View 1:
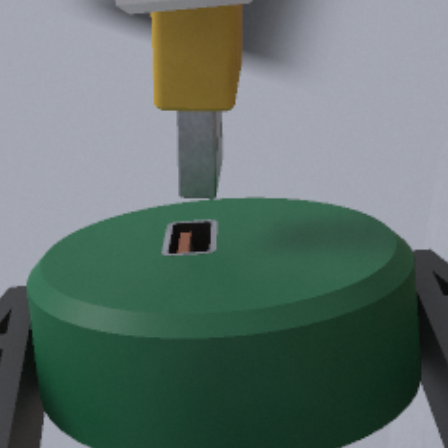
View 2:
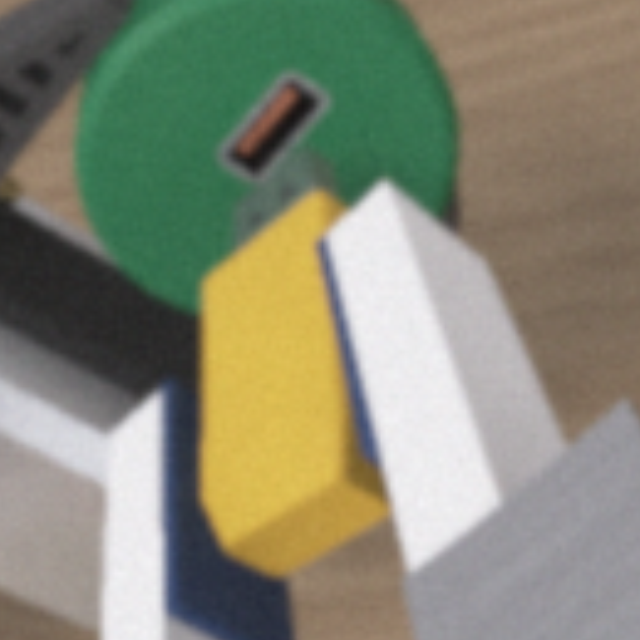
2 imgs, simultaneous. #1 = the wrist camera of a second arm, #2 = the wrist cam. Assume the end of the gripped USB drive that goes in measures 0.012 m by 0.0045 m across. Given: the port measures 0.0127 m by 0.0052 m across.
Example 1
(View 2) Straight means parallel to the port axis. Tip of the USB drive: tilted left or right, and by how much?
Right by 5°
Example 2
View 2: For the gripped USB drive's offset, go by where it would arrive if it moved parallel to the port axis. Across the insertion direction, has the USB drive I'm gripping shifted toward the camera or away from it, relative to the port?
It has shifted away from the camera.
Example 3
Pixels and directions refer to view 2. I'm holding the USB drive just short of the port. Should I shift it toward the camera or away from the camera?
I should shift it toward the camera.
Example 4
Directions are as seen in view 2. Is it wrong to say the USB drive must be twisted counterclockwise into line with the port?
No
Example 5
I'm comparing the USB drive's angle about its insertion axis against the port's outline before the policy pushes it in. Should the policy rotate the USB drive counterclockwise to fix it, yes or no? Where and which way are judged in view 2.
Yes.
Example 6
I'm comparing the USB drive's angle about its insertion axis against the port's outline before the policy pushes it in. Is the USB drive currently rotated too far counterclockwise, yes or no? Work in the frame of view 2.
No.
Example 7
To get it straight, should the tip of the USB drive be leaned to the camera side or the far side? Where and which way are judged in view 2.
Lean it 10° to the far side.
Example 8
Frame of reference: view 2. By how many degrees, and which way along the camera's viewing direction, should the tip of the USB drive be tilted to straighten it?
10° away from the camera
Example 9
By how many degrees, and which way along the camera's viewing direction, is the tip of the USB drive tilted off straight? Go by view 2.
10° toward the camera
